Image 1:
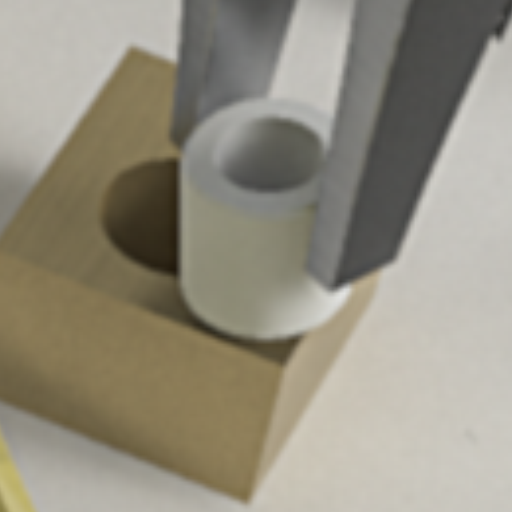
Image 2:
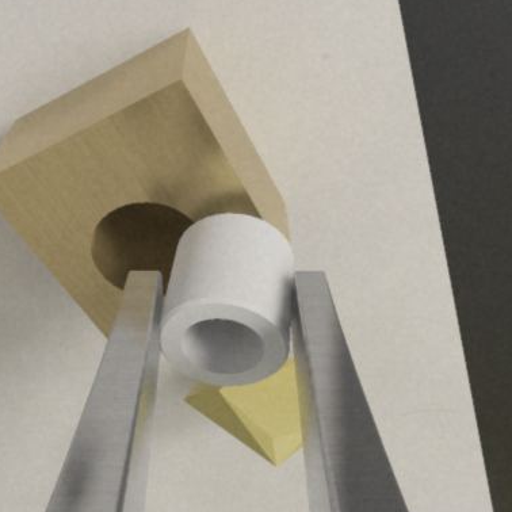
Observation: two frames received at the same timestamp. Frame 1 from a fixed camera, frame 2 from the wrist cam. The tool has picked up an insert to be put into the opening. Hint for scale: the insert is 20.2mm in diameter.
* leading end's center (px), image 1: (266, 277)
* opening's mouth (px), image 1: (181, 217)
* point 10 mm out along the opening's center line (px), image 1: (195, 157)
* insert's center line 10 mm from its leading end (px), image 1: (268, 216)
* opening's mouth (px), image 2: (149, 252)
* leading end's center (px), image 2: (235, 259)
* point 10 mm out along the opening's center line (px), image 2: (143, 287)
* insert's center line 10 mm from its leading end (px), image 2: (229, 301)
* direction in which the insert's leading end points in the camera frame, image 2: [0.10, -0.67, 0.74]
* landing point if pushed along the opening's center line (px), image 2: (234, 250)
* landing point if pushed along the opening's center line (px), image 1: (262, 292)

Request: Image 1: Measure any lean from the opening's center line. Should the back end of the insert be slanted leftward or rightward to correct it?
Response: It should be slanted rightward.

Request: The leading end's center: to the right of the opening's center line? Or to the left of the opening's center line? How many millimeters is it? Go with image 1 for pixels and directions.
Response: 11.5 mm right

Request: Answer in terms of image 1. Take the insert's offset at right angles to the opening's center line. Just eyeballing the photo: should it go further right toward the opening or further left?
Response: It should go further left.

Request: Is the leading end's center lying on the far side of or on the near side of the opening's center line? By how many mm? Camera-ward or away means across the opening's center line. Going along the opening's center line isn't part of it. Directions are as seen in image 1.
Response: 9.8 mm to the near side

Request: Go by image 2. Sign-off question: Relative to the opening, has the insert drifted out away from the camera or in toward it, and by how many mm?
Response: In toward the camera, 1.6 mm

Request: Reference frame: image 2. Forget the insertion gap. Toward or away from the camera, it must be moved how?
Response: Away from the camera
